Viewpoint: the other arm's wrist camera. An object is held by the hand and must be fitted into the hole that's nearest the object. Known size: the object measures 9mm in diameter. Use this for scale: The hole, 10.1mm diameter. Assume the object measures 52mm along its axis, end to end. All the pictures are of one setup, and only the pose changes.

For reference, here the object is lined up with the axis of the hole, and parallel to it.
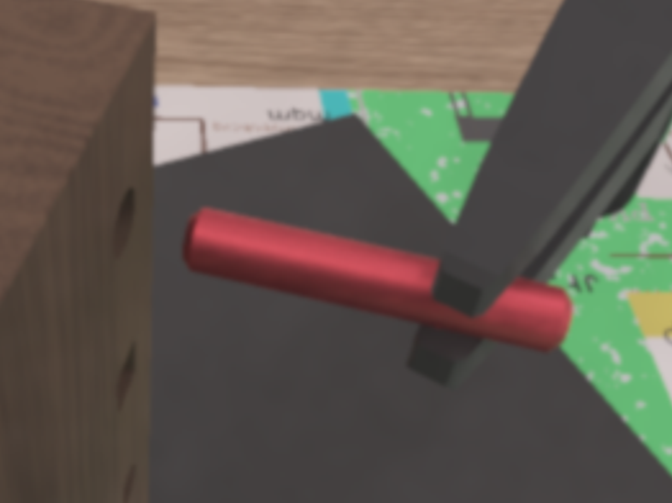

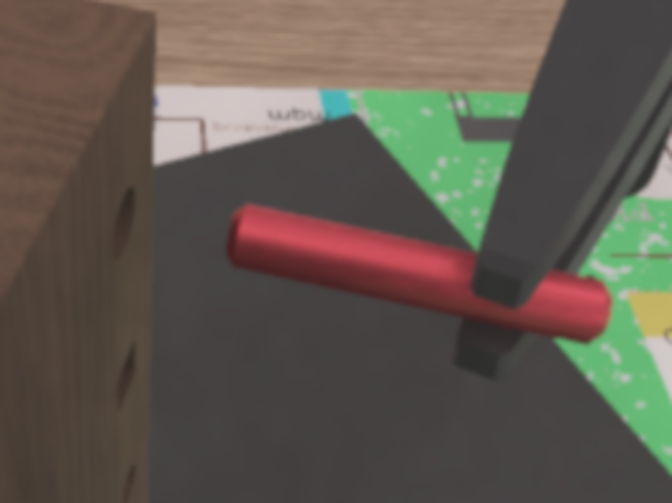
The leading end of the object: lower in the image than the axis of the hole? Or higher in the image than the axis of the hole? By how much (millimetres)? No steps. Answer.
Higher, 1.8 mm

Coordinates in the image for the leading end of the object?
(230, 233)

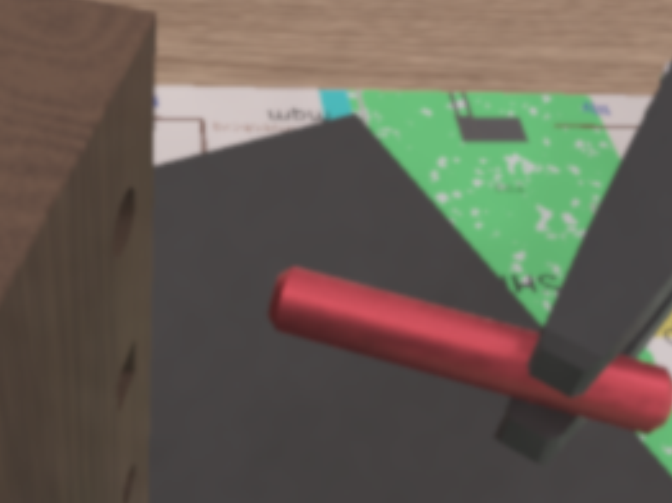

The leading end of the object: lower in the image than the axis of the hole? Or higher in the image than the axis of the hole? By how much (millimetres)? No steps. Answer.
Lower, 5.1 mm

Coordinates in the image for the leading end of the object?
(274, 295)

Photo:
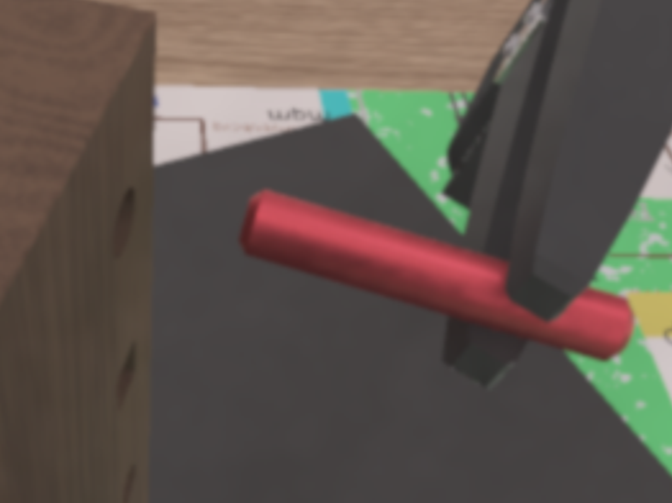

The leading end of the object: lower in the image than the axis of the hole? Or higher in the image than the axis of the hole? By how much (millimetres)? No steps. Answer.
Higher, 4.0 mm

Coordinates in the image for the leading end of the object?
(245, 219)

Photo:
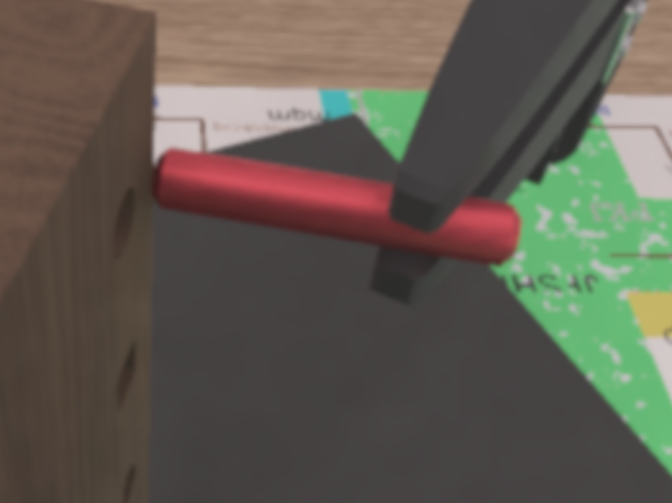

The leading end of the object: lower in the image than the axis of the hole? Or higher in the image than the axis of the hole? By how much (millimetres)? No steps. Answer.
Higher, 7.4 mm

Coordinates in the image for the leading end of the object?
(156, 176)

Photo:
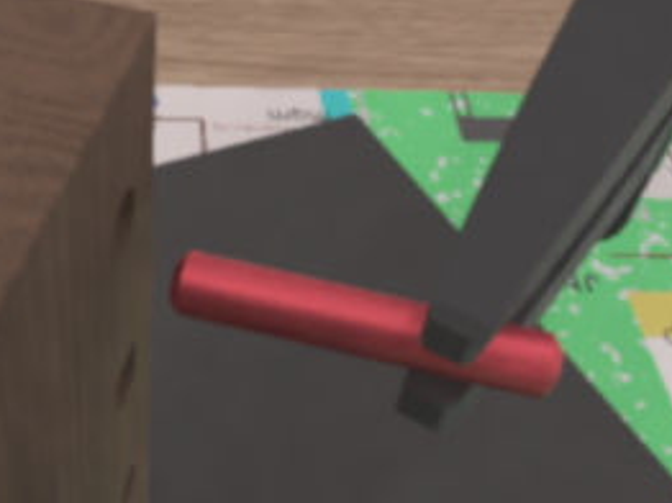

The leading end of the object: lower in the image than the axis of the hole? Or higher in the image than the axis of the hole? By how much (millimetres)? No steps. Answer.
Lower, 6.1 mm

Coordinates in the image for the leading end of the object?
(175, 280)

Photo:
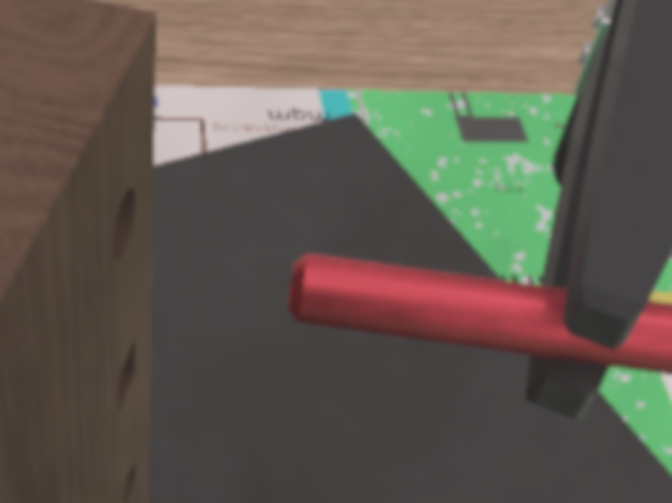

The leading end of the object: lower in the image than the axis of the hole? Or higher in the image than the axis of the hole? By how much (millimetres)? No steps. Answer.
Lower, 3.3 mm

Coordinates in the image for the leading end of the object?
(290, 286)
